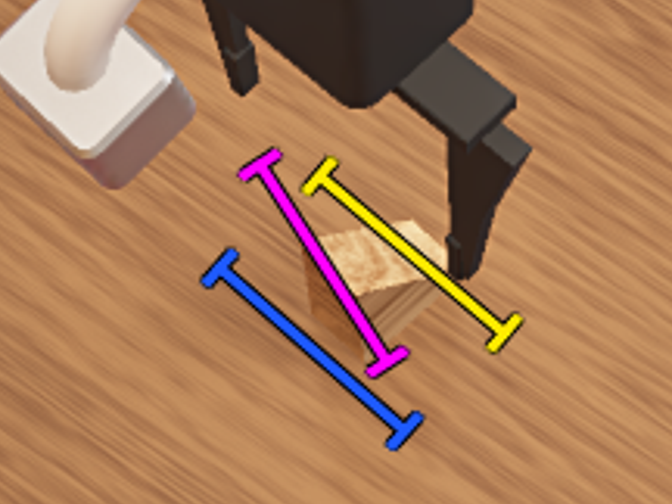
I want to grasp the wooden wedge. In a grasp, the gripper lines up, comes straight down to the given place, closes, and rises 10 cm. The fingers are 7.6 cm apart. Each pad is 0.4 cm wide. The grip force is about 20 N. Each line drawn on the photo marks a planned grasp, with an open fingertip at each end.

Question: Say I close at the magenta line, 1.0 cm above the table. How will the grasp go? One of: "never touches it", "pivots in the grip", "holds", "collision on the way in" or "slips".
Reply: holds
